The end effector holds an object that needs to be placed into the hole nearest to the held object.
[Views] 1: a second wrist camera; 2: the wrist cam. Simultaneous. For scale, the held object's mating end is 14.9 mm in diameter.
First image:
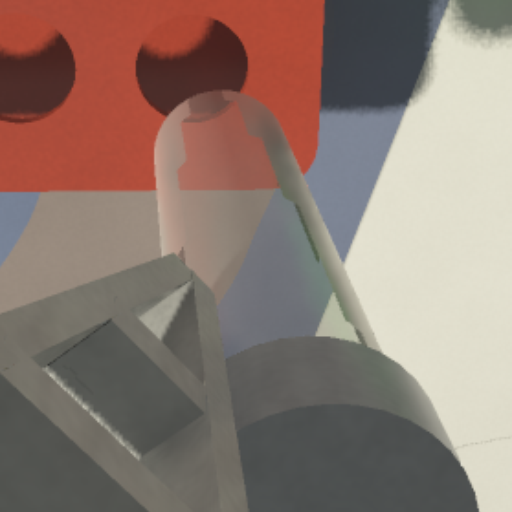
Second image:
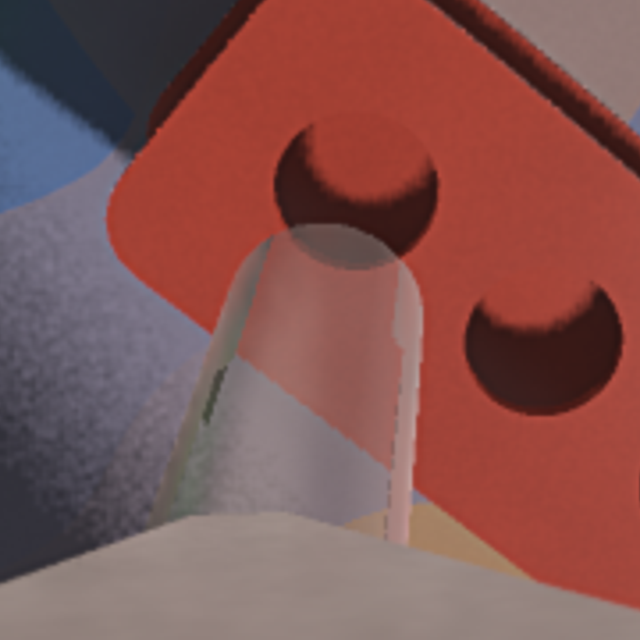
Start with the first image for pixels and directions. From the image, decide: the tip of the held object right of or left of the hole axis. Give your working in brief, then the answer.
Tip at [220, 151], hole at [192, 69]
Gap along the axis ≈ 35.1 mm
Pushed straight in, it lands at [208, 65]
Its miss has a component of 16.1 px right
Scale that way ≈ 7.13 px/mm
Offset = 16.1 / 7.13 = 2.3 mm
So: right
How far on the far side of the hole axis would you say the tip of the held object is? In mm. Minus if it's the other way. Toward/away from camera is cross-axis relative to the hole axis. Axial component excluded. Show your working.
The first image: tip at [220, 151], hole at [192, 69]
The second image: tip at [325, 311], hole at [356, 191]
Let g be the gap along the axis, d the offset away from the first image's camera, and s the offset to the right in the first image
s ≈ 2.3 mm
In the first image it looks 9.5 mm out along the axis: 0.28 g + 0.96 d - 0.02 s = 9.5
In the second image it looks 9.2 mm out along the axis: 0.29 g - 0.82 d - 0.5 s = 9.2
Solving: g = 35.0 mm, d = -0.3 mm
So: -0.3
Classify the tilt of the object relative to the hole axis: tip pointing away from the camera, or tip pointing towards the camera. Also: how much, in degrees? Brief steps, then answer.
Tip at [220, 151]
50 mm back along its center line: [272, 356]
If it were straight, that would be at [253, 385]
The difference has a component of 26.5 px towards the camera
At about 11.84 px/mm, that's 26.5 / 11.84 = 2.2 mm
Its tail end leans asin(2.2 / 50) = 3° that way, so its tip points away from the camera
So: away, 3°
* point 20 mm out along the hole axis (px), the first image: [196, 114]
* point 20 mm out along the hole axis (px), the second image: [354, 259]
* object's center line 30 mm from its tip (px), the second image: [287, 496]
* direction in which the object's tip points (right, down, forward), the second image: [0.10, -0.42, 0.90]
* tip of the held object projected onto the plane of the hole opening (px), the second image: [334, 181]
